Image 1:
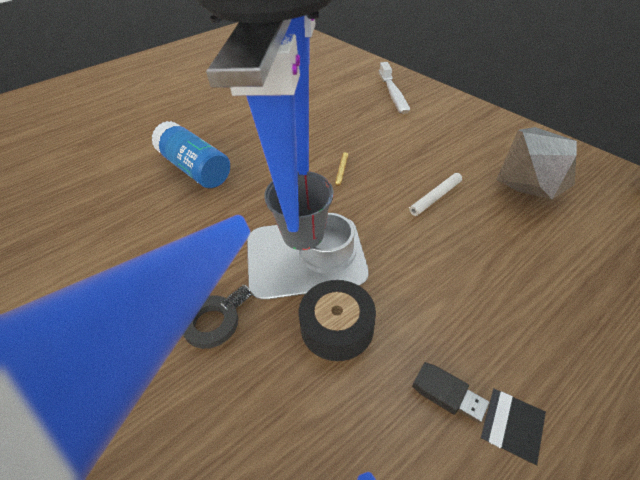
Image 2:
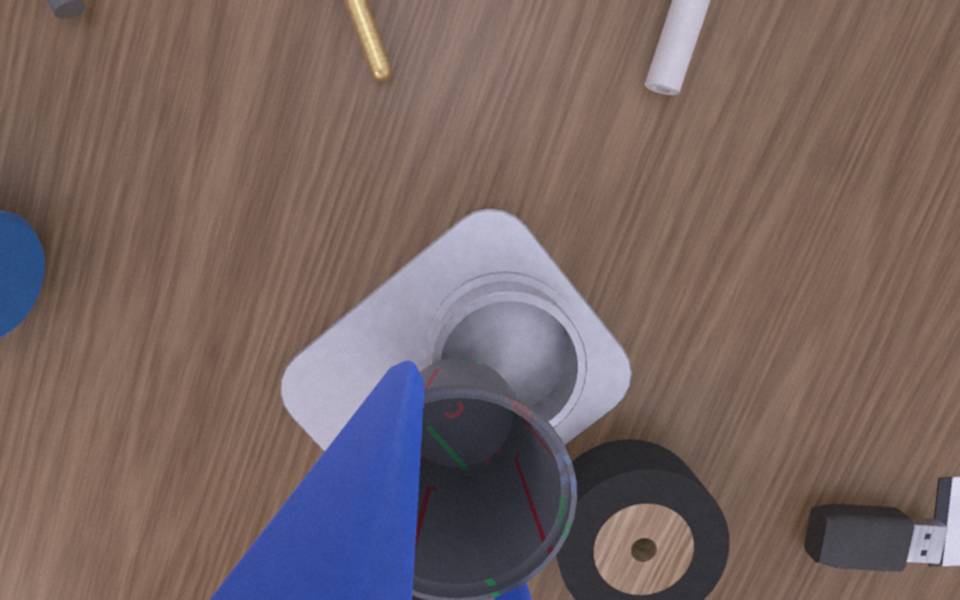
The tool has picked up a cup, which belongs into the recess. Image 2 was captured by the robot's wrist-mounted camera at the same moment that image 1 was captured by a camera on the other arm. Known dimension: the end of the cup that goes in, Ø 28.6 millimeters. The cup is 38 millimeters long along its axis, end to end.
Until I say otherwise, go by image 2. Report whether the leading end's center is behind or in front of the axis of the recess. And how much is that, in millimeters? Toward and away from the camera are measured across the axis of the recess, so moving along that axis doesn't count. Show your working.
Image 2: leading end at x=457, y=414, recess at x=509, y=369
Image 1: leading end at x=303, y=234, recess at x=326, y=231
Let g be the gap along the axis, d the offset away from image 2's camera, and s the offset to the right in image 2
s ≈ -13.4 mm
In image 2 it looks 7.5 mm out along the axis: 0.31 g + 0.94 d + 0.14 s = 7.5
In image 1 it looks -1.7 mm out along the axis: 0.7 g - 0.64 d - 0.31 s = -1.7
Solving: g = 0.6 mm, d = 9.8 mm
So: behind, 9.8 mm

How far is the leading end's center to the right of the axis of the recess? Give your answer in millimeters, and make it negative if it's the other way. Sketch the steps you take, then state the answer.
Leading end at x=457, y=414, recess at x=509, y=369
Gap along the axis ≈ 0.7 mm
Pushed straight in, it lands at x=457, y=413
Its miss has a component of 55.4 px to the left
Scale that way ≈ 4.13 px/mm
Offset = 55.4 / 4.13 = 13.4 mm
So: -13.4

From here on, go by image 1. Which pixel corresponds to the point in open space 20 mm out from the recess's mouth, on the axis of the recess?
x=326, y=209

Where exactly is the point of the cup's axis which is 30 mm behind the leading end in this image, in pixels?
x=299, y=202

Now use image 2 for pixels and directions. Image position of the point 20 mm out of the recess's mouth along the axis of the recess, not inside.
x=516, y=398

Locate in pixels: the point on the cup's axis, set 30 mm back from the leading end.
x=459, y=477

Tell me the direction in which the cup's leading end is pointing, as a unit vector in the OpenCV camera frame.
[-0.04, -0.22, 0.98]

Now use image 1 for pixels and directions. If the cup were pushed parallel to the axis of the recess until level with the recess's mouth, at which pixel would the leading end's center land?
x=303, y=234

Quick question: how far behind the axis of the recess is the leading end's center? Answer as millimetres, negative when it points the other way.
-2.3

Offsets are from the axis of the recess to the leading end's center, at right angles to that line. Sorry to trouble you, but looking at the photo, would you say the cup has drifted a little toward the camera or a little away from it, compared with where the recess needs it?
toward
